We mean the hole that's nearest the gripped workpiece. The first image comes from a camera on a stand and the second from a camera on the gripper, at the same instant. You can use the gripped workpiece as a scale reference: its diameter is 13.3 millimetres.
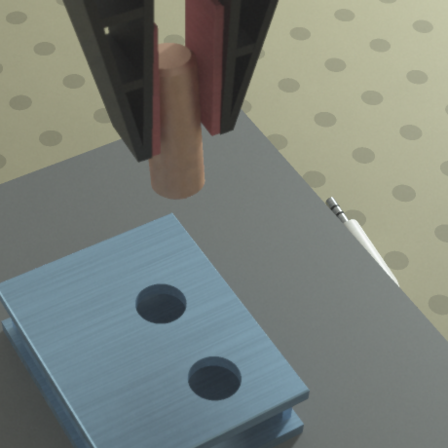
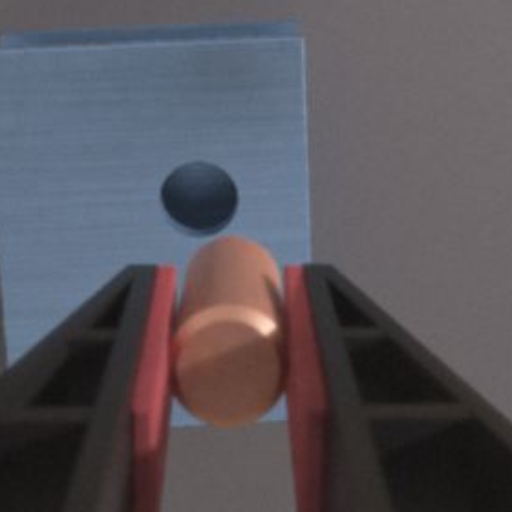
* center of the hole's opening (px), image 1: (160, 303)
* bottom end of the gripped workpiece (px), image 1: (178, 185)
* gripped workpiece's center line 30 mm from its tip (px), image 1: (169, 82)
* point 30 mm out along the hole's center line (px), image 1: (160, 229)
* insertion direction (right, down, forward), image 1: [-0.04, 0.62, 0.78]
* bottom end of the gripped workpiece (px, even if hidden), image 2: (232, 281)
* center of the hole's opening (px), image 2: (198, 199)
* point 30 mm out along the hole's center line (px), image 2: (192, 262)
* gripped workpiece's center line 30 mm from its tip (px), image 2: (229, 348)
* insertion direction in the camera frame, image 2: [-0.05, -0.19, 0.98]
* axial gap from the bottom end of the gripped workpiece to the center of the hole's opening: 41.5 mm
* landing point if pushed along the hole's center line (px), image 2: (232, 190)
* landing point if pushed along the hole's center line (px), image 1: (177, 291)
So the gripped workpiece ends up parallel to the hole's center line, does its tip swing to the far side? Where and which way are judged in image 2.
no
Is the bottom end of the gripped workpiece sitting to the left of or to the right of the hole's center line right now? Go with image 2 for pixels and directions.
right
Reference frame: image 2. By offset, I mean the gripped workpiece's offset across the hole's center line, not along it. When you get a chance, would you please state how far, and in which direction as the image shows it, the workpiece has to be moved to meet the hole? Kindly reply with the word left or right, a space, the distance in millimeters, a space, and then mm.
left 5.9 mm
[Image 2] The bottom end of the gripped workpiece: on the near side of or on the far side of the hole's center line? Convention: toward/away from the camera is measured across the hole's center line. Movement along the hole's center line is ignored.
near side
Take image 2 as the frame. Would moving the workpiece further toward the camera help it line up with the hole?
No
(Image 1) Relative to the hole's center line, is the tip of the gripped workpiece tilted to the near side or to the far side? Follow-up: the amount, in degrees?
near side, 7 degrees
